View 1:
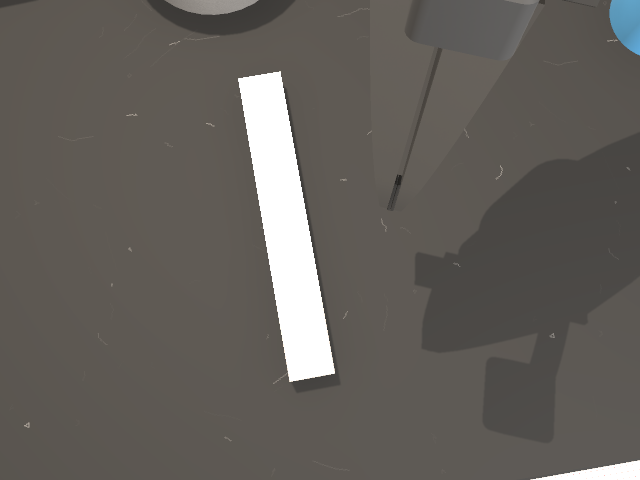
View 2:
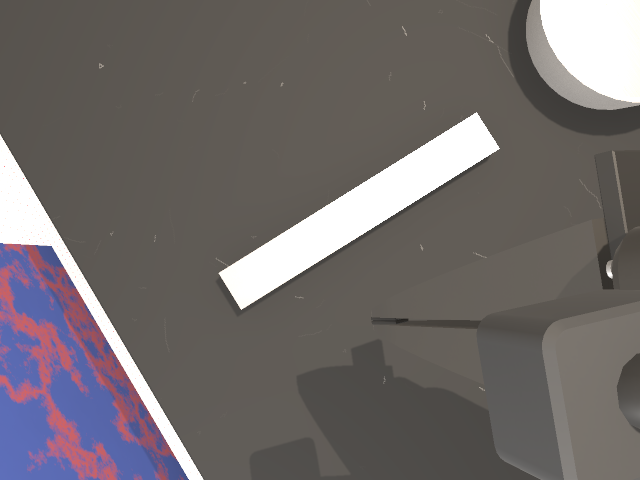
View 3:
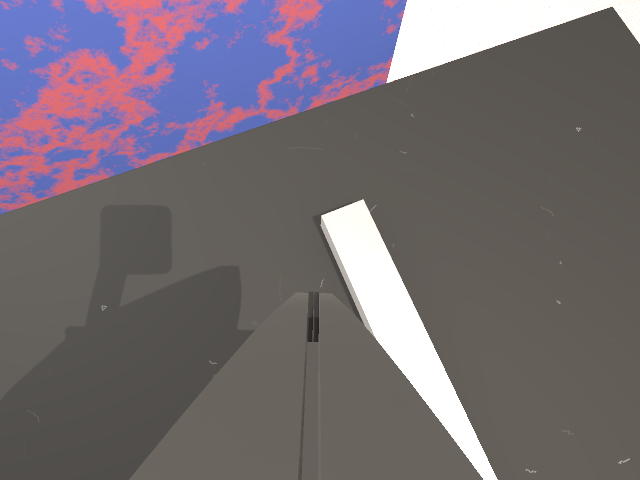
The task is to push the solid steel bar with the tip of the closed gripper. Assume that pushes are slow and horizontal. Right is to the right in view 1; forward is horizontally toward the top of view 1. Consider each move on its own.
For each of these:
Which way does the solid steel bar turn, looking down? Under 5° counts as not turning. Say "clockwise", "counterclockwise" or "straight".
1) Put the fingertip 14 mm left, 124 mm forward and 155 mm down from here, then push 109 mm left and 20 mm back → counterclockwise
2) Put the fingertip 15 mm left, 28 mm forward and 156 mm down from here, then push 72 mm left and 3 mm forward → counterclockwise
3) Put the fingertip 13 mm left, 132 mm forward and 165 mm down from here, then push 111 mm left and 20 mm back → counterclockwise
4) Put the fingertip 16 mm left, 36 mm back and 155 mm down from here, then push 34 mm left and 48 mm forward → clockwise
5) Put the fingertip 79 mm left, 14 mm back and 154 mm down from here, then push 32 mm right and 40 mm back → counterclockwise
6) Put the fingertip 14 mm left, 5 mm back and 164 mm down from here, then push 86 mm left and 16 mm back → clockwise
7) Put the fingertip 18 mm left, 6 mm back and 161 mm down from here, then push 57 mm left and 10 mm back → clockwise
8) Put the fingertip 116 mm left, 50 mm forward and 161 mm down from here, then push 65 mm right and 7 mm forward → clockwise
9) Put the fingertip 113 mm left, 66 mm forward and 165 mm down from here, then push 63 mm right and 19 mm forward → clockwise
